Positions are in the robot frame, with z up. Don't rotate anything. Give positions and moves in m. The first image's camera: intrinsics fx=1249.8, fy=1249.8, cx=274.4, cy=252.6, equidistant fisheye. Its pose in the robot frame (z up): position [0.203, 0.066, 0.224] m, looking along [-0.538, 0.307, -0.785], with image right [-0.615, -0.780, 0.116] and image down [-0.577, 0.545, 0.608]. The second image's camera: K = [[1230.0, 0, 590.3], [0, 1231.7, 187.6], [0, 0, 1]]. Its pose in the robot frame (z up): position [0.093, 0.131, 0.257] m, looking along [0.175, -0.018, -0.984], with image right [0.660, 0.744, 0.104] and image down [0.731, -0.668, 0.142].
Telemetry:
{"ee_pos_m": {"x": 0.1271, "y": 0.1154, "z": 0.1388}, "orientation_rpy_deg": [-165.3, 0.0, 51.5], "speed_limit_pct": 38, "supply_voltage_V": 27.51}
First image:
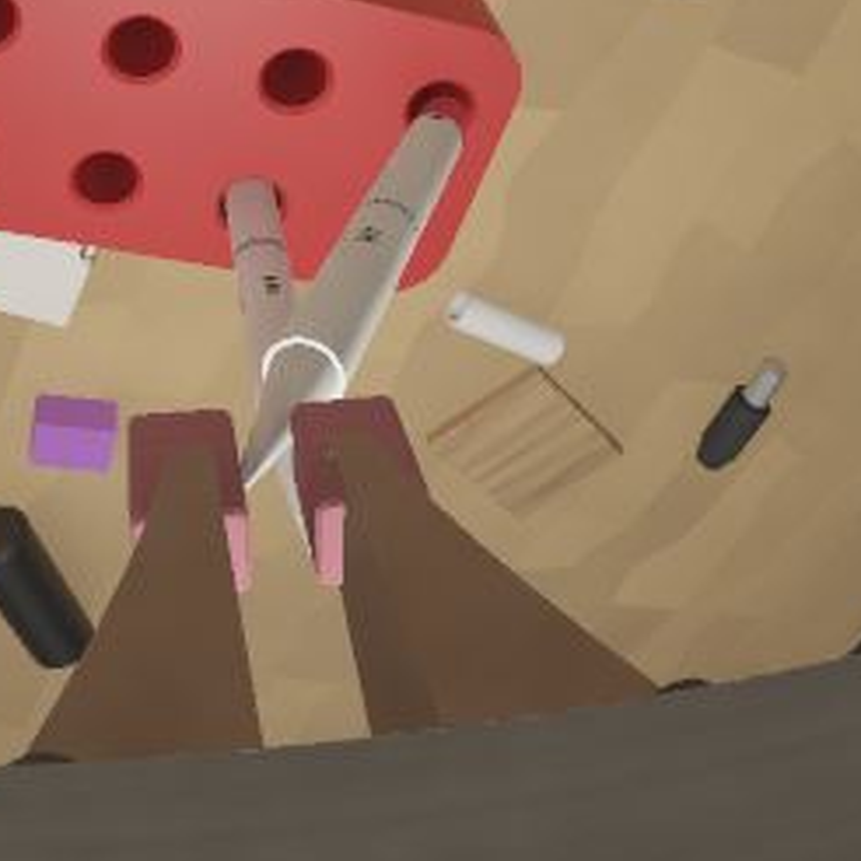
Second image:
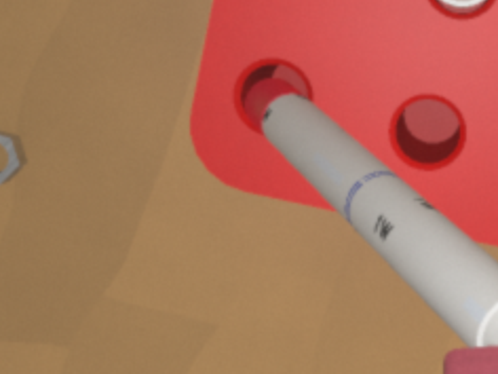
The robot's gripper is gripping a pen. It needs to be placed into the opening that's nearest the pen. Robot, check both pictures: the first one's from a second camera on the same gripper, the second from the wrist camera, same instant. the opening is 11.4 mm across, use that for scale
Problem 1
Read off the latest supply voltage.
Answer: 27.51 V
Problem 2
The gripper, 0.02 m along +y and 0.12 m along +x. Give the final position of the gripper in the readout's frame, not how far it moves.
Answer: {"x": 0.2471, "y": 0.1354, "z": 0.1388}
